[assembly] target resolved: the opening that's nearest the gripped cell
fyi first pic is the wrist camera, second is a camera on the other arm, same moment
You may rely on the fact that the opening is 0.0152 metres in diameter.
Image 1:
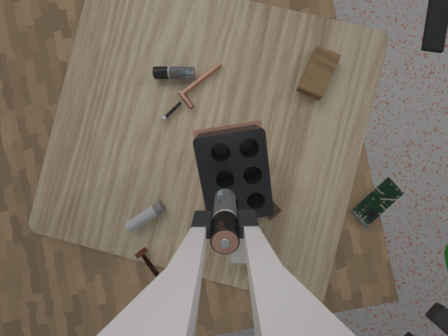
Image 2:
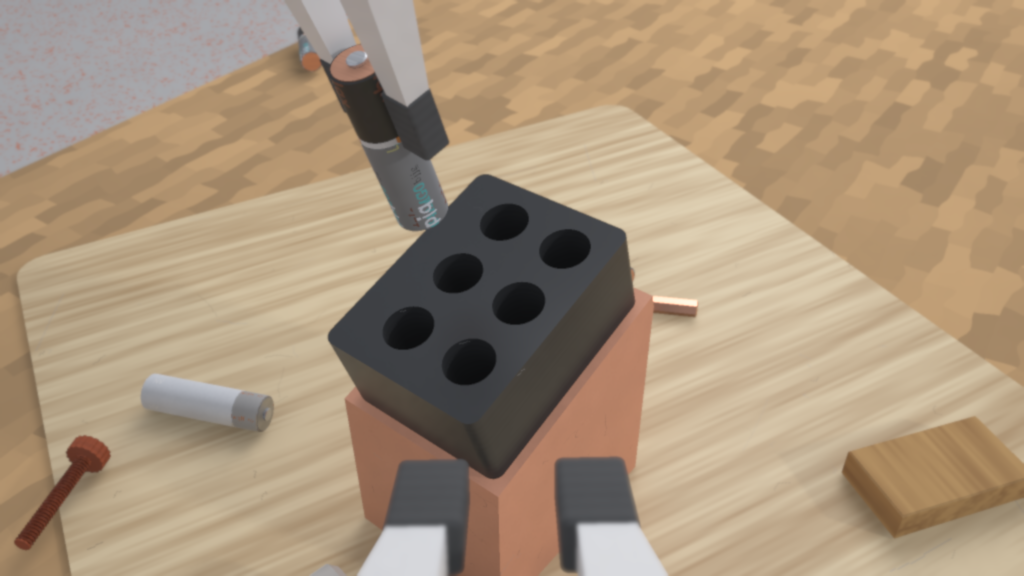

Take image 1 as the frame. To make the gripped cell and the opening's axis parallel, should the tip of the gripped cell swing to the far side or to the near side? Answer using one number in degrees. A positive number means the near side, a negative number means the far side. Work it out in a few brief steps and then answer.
If it were straight, the gripped cell would be seen about 24° from end-on
It's seen about 25° from end-on
Its back end leans 25 - 24 = 1° to the far side, so its tip points to the near side
Answer: -1
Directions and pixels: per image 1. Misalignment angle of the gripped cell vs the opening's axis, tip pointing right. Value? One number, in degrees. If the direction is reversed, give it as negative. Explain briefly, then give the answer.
Tip at [225, 197]
50 mm back along its center line: [224, 242]
If it were straight, that would be at [226, 240]
The difference has a component of 1.8 px left
At about 2.1 px/mm, that's 1.8 / 2.1 = 0.9 mm
Its back end leans asin(0.9 / 50) = 1° that way, so its tip points right
Answer: 1
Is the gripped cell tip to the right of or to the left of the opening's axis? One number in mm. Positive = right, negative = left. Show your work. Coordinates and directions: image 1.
Tip at [225, 197], opening at [225, 179]
Gap along the axis ≈ 28.8 mm
Pushed straight in, it lands at [224, 183]
Its miss has a component of 0.7 px left
Scale that way ≈ 1.24 px/mm
Offset = 0.7 / 1.24 = 0.6 mm
Answer: -0.6
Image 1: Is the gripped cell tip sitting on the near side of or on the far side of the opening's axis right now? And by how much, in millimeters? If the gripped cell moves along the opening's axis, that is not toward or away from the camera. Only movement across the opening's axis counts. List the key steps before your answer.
Image 1: tip at [225, 197], opening at [225, 179]
Image 2: tip at [422, 212], opening at [458, 273]
Let g be the gap along the axis, d the offset away from image 1's camera, and s the offset to the right in image 1
s ≈ -0.6 mm
In image 1 it looks 12.5 mm out along the axis: 0.32 g + 0.95 d = 12.5
In image 2 it looks 18.5 mm out along the axis: 0.67 g - 0.36 d - 0.65 s = 18.5
Solving: g = 28.9 mm, d = 3.4 mm
Answer: Far side, 3.4 mm
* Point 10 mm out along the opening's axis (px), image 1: [225, 184]
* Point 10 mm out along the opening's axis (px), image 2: [449, 250]
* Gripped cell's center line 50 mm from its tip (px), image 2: [357, 61]
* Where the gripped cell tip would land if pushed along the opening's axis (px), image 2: [448, 279]
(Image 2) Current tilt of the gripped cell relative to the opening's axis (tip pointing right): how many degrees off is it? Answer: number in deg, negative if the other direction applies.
2
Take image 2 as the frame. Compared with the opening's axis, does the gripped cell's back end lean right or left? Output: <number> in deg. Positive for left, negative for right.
2
